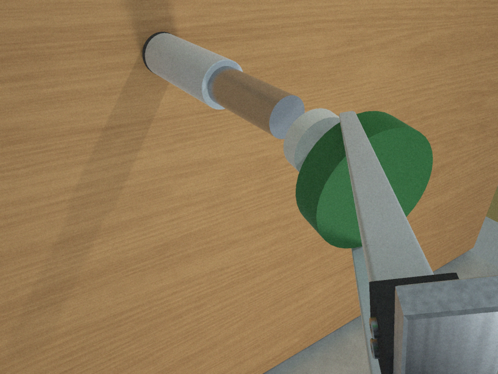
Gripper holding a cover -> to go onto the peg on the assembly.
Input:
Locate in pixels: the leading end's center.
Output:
(311, 138)

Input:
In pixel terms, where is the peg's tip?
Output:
(287, 117)

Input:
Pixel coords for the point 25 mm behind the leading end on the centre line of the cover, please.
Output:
(341, 162)

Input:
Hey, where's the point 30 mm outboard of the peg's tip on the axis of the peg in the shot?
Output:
(326, 137)

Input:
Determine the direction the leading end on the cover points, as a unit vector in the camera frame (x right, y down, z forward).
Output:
[-0.42, -0.52, 0.74]

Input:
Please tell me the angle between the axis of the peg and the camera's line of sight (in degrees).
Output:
46°

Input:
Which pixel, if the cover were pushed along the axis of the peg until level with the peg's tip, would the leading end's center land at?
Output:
(279, 121)

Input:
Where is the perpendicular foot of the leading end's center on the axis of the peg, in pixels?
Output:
(319, 134)

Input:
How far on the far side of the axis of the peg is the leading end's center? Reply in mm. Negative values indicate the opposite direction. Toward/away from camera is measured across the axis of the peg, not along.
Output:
-3.7

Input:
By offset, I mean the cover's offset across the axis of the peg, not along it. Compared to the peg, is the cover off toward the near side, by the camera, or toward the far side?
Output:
Toward the near side, 3.7 mm.

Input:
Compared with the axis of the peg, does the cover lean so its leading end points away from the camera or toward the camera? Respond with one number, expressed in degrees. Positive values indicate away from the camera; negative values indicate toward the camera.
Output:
7

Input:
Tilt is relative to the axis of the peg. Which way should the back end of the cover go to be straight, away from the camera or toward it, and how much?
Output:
Away from the camera, 7 degrees.

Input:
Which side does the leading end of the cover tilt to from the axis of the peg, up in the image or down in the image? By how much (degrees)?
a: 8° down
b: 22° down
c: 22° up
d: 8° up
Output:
d
